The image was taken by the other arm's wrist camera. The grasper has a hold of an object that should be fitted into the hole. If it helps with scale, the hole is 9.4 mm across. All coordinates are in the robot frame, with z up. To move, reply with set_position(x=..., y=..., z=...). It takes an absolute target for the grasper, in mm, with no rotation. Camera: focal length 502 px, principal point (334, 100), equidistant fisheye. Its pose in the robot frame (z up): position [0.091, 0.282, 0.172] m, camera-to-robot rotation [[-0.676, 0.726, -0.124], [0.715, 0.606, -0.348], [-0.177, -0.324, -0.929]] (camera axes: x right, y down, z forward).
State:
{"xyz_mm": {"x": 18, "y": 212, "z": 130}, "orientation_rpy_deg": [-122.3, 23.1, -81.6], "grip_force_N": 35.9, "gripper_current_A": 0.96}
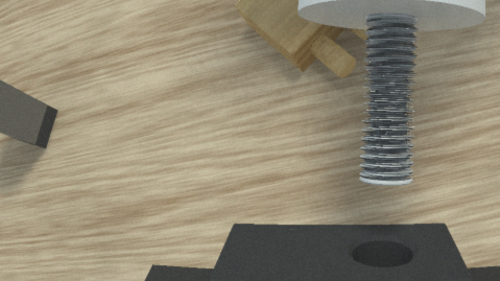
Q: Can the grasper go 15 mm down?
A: set_position(x=18, y=212, z=115)

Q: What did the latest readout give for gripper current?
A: 0.96 A

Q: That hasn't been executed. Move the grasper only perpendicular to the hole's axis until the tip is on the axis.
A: set_position(x=18, y=212, z=130)
